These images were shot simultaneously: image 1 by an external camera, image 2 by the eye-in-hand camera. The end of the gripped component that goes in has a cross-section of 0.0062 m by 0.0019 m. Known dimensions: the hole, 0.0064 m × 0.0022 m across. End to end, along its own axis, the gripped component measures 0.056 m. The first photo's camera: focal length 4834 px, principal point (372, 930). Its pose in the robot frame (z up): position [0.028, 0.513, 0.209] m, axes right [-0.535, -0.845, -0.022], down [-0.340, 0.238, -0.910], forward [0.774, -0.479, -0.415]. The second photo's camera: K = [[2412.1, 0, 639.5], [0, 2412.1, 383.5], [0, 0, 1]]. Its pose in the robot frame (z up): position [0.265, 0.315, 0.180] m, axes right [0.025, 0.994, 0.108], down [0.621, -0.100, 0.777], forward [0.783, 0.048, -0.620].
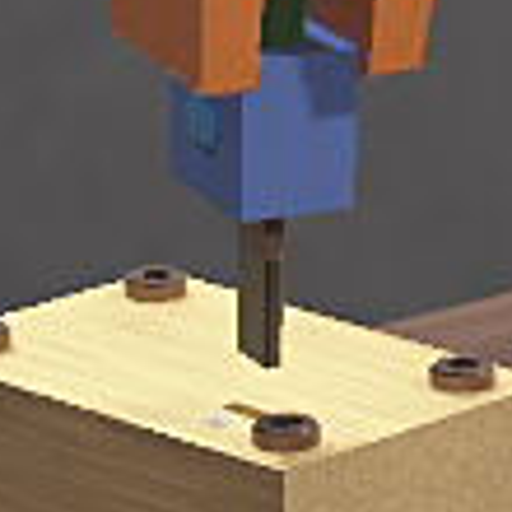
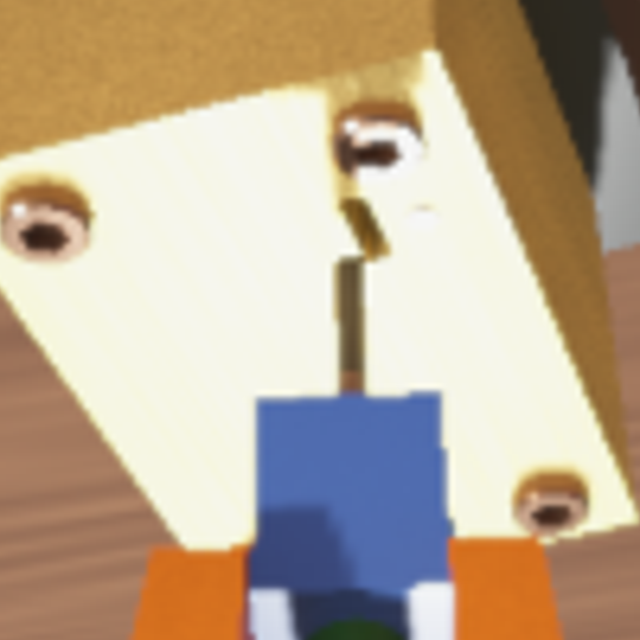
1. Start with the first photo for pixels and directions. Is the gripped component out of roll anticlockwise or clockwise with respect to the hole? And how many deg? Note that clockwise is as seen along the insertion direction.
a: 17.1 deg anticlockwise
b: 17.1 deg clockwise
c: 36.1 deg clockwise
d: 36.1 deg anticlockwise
b
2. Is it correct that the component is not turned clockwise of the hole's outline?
No
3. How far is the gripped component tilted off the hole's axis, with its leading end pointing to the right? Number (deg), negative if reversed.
-2.4
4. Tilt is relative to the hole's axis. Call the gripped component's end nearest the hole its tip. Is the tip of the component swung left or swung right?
It's swung left.
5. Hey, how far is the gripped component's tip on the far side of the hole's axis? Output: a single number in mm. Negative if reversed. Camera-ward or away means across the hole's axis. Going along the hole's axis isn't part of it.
1
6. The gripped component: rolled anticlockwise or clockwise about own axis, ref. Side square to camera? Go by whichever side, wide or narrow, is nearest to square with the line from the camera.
Anticlockwise
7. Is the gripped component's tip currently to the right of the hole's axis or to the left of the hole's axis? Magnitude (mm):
Right, 1 mm
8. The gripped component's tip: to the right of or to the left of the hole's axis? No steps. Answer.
Right
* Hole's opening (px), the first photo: (250, 412)
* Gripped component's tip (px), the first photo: (259, 357)
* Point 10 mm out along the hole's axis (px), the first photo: (247, 303)
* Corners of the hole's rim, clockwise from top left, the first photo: (217, 407), (235, 401), (284, 417), (266, 422)
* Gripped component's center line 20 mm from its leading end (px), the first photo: (261, 138)
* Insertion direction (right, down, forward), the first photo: [0.02, 0.91, 0.41]
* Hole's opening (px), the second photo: (365, 230)
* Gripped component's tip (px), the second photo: (350, 289)
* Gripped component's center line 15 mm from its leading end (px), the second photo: (353, 469)
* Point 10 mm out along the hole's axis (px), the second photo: (371, 348)
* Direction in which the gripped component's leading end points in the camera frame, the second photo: [-0.09, -0.74, 0.66]
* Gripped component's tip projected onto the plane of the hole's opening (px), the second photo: (348, 234)
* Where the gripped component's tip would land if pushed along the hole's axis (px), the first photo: (260, 409)
